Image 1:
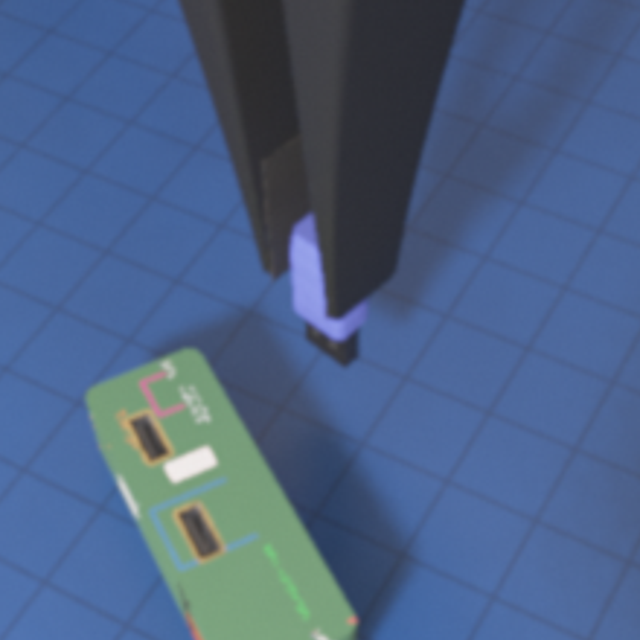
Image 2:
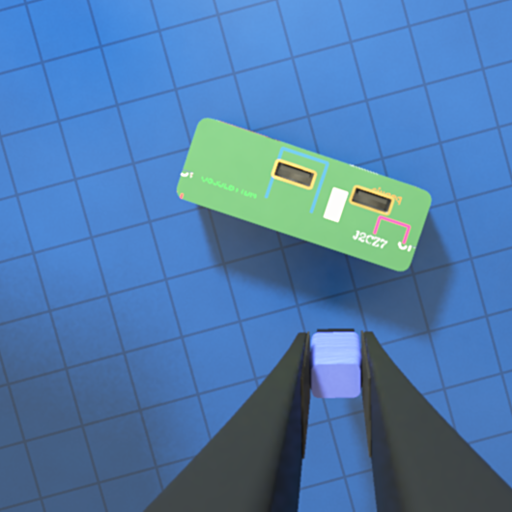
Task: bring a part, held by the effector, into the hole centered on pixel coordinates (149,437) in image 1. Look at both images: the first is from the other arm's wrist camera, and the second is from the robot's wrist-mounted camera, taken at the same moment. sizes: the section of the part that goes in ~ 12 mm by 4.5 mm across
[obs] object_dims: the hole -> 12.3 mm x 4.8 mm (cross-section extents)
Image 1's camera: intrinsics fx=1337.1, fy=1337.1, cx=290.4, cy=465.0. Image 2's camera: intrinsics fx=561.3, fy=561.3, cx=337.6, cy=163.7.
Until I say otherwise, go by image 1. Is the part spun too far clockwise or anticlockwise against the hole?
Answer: anticlockwise
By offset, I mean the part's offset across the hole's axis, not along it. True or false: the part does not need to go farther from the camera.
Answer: True
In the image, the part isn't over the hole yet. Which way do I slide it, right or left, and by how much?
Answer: Left, 41.3 mm
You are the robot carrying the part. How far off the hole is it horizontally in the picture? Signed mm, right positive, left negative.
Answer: +41.3 mm
